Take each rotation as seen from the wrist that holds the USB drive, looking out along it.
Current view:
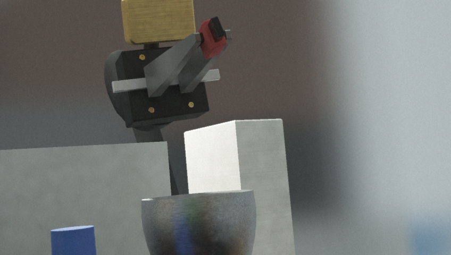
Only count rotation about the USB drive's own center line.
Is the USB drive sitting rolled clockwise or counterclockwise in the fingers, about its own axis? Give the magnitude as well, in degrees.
Clockwise, 12°
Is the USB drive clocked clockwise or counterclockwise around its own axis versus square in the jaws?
Clockwise
